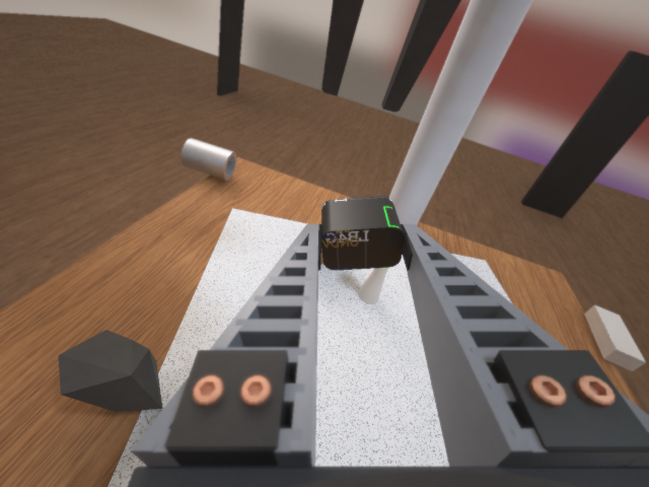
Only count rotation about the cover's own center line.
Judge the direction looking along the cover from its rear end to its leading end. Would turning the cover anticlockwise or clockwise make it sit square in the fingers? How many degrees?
4° clockwise
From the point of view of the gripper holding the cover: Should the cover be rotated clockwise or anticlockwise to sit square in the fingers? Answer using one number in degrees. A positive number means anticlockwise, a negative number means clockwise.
-4
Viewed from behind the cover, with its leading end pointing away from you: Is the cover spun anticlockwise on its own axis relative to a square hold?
Yes
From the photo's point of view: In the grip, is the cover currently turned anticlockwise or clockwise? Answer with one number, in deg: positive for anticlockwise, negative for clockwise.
4
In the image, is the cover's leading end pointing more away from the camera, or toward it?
Away
